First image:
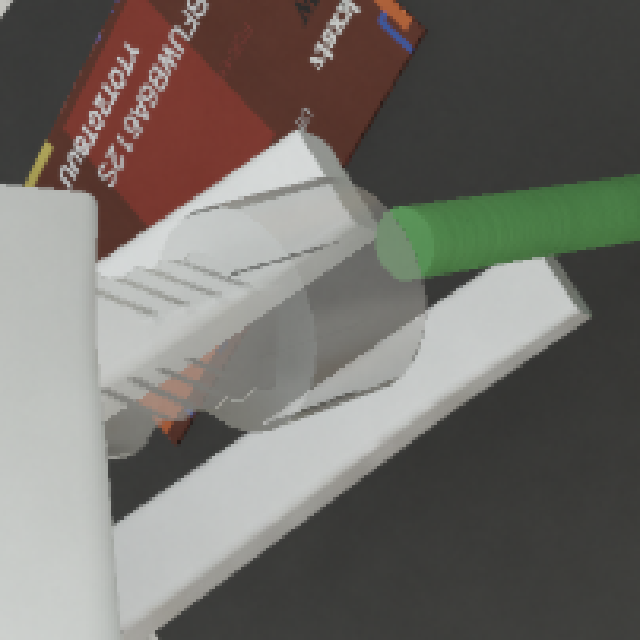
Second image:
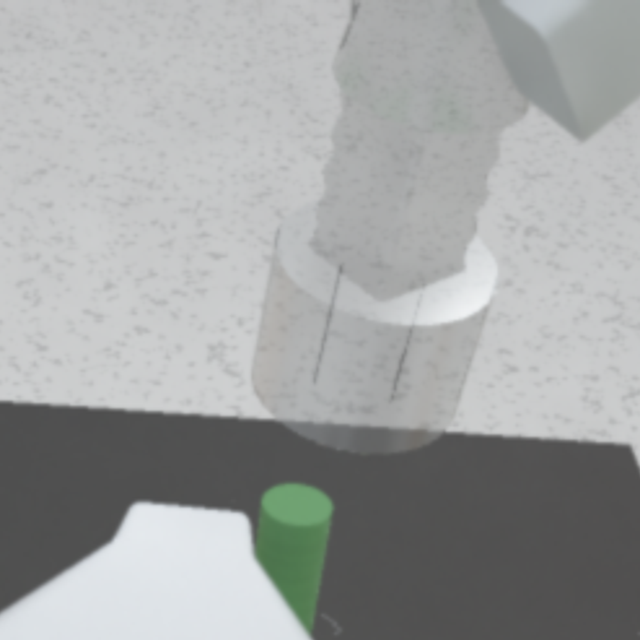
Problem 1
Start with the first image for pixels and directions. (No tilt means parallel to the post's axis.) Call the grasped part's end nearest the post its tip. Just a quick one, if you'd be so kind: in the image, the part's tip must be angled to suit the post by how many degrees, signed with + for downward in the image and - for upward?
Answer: +6°
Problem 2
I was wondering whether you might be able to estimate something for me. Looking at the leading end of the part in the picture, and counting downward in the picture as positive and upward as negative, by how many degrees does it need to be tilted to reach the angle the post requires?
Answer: +6°
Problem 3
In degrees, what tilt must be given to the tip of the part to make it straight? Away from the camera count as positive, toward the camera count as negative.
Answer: +5°
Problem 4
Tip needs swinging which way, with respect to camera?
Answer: Away from the camera.
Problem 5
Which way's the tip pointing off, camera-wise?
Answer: Toward the camera.
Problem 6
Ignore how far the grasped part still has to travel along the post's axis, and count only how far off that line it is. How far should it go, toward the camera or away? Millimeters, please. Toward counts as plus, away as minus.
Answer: -2.3 mm
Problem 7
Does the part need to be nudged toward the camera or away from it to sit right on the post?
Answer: Away from it
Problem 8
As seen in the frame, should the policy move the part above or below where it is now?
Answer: Above
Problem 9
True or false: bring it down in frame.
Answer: False
